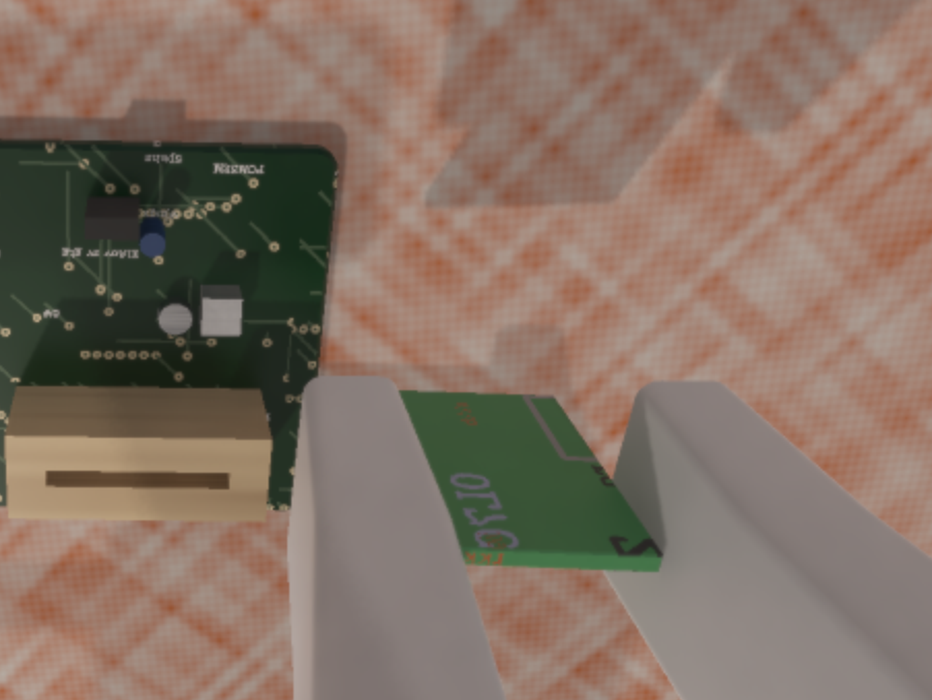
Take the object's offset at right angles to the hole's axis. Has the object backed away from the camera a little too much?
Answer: No

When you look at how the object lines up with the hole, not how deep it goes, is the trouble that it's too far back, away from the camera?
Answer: No

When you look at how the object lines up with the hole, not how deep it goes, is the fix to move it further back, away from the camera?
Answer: Yes

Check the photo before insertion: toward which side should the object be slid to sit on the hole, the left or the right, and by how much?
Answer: The left, 42 mm

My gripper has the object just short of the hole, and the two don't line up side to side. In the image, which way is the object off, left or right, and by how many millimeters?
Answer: Right, 42 mm

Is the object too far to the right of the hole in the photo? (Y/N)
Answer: Y

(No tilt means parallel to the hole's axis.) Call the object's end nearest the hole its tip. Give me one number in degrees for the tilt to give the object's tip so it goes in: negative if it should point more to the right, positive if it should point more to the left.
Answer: +2°

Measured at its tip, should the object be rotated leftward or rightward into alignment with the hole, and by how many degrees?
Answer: Leftward, 2°
